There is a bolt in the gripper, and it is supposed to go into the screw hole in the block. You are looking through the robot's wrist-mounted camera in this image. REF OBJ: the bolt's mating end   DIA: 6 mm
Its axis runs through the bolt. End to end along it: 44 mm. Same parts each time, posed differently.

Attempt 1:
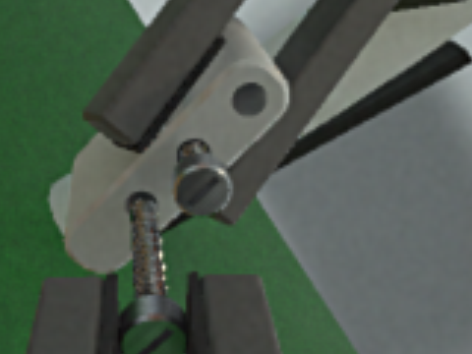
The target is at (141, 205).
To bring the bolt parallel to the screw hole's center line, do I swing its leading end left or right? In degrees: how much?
0 degrees

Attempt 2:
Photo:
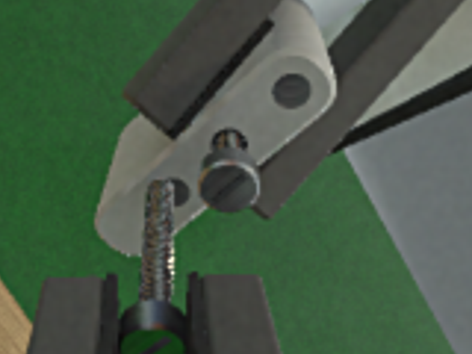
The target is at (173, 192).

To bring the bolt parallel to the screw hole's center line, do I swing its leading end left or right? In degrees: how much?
4 degrees right

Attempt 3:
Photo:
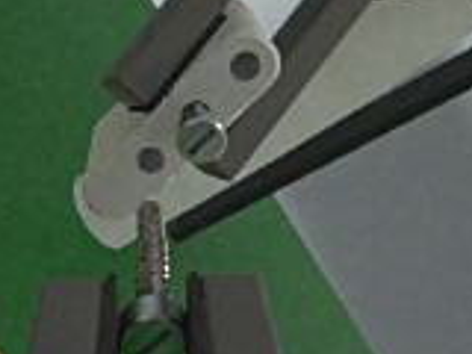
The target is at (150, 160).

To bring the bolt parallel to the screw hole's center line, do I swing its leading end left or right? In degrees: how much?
0 degrees

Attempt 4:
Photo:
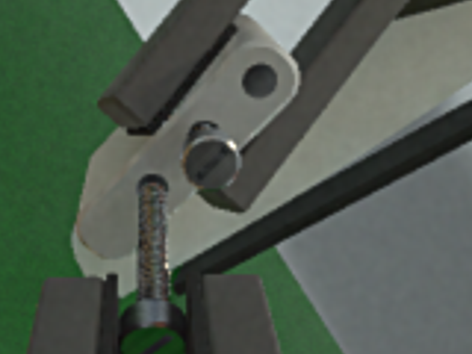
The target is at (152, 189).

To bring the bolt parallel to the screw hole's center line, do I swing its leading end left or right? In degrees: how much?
1 degree left

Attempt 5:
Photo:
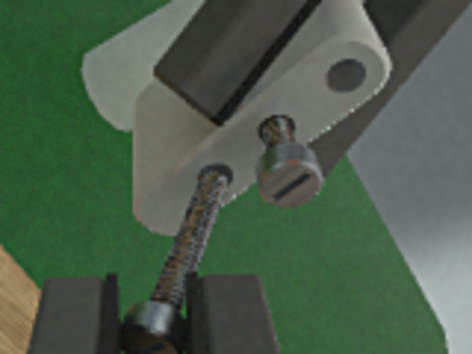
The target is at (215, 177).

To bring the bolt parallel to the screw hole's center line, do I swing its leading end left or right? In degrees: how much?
19 degrees left

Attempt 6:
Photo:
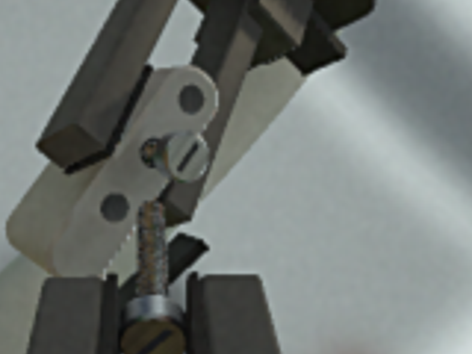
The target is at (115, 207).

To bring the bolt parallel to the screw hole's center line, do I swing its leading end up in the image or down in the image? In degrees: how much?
28 degrees down

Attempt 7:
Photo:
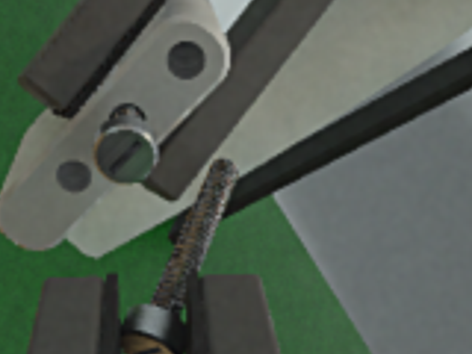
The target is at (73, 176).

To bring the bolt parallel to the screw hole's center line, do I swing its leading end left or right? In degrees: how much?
22 degrees left

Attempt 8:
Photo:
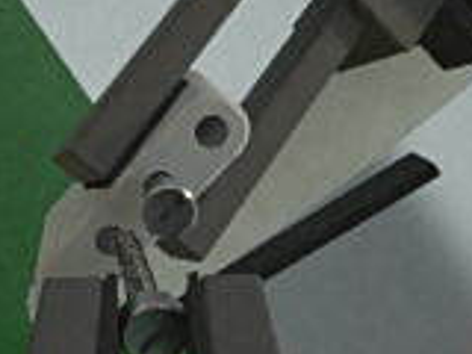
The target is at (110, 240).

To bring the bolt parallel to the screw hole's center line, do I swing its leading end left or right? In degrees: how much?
3 degrees right
